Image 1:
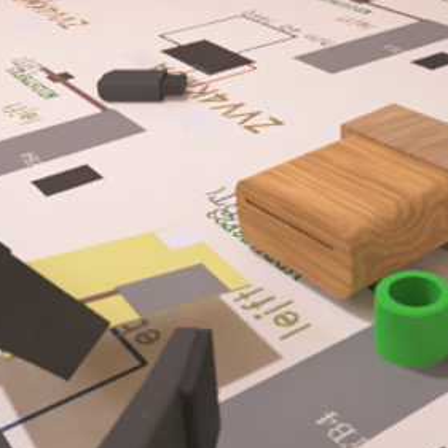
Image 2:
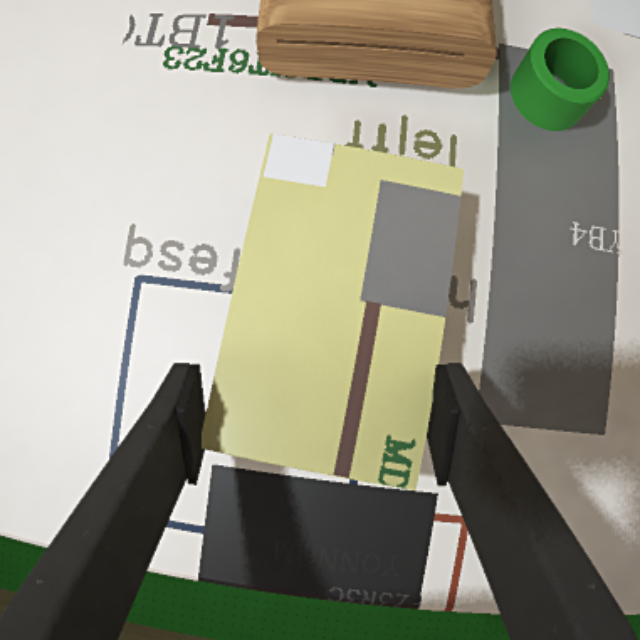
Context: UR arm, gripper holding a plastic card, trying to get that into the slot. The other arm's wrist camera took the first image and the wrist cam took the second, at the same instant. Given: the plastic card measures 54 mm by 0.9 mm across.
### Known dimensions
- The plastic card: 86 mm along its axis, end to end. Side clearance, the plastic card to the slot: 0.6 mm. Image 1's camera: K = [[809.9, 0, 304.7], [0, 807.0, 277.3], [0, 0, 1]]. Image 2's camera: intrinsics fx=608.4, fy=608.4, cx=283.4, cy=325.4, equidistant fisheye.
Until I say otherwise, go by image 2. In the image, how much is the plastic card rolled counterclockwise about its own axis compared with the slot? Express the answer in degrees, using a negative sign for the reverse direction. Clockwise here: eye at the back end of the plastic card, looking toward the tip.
0.2

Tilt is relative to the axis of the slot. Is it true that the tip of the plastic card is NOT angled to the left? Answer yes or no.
yes

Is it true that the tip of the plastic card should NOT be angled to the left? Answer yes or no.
no

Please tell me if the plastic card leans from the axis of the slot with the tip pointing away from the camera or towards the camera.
away

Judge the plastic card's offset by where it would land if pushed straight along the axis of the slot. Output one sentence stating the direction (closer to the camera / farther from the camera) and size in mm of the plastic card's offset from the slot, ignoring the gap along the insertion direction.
The plastic card is 1.2 mm closer to the camera.

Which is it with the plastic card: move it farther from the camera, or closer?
Move it farther from the camera, 1.2 mm.
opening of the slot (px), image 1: [286, 223]
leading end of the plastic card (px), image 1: [215, 252]
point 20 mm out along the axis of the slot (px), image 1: [246, 242]
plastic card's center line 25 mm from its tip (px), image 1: [154, 269]
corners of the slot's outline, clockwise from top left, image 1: [244, 198], [333, 247], [333, 252], [245, 202]
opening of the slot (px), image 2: [371, 46]
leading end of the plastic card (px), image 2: [367, 149]
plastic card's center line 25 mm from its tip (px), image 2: [352, 233]
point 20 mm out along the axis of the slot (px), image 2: [370, 105]
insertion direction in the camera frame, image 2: [0.07, -0.99, 0.10]
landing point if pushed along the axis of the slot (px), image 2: [369, 44]
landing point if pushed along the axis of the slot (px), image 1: [285, 220]

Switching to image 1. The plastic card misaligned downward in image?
No

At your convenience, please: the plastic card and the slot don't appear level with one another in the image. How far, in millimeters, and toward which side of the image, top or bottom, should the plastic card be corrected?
Toward the bottom, 1.3 mm
